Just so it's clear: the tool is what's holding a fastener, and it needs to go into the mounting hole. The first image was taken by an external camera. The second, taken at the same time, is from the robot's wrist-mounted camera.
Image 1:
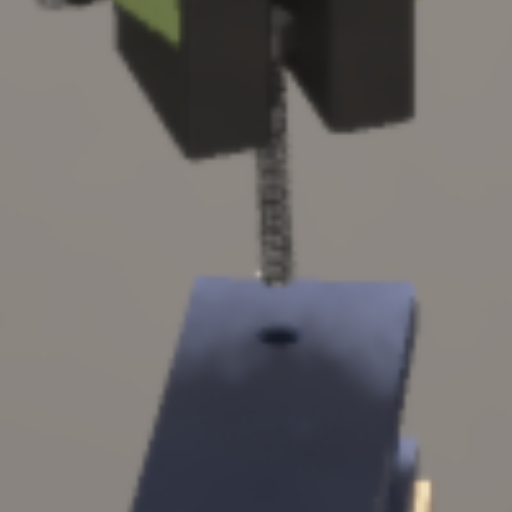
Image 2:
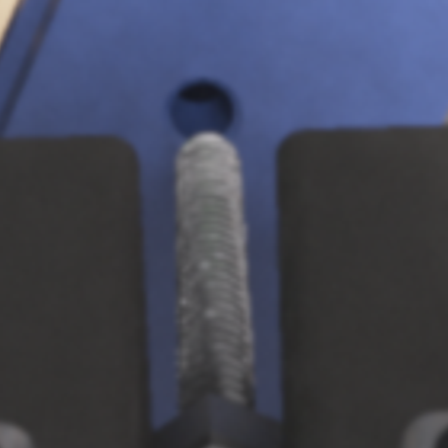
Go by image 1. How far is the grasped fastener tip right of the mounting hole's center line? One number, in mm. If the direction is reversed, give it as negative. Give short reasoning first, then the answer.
Leading end at (277, 280), mounting hole at (279, 335)
Gap along the axis ≈ 7.0 mm
Pushed straight in, it lands at (279, 334)
Its miss has a component of 0.1 px left
Scale that way ≈ 8.71 px/mm
Offset = 0.1 / 8.71 = 0.0 mm
=> 0.0
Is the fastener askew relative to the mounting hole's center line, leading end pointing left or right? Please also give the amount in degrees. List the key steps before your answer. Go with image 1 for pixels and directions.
Leading end at (277, 280)
10 mm back along its center line: (273, 202)
If it were straight, that would be at (275, 200)
The difference has a component of 1.5 px left
At about 8.86 px/mm, that's 1.5 / 8.86 = 0.2 mm
Its back end leans asin(0.2 / 10) = 1° that way, so its leading end points right
=> right, 1°
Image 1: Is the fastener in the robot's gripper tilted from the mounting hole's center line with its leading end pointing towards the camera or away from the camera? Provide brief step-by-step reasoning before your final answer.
If it were straight, the fastener would be seen about 64° from end-on
It's seen about 62° from end-on
Its back end leans 64 - 62 = 2° towards the camera, so its leading end points away from the camera
=> away
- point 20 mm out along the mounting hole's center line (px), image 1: (274, 177)
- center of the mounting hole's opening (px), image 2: (202, 115)
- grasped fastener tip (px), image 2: (207, 162)
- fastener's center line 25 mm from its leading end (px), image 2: (216, 403)
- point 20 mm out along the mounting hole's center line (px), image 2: (218, 266)
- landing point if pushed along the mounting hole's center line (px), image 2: (202, 114)
